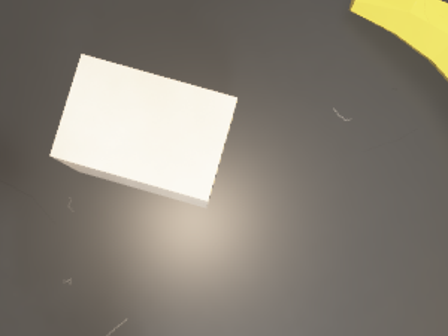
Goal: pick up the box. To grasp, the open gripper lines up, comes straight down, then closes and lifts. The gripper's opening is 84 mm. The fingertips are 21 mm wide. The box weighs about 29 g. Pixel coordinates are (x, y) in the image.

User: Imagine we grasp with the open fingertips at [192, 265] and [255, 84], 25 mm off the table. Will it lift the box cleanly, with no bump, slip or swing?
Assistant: Yes.
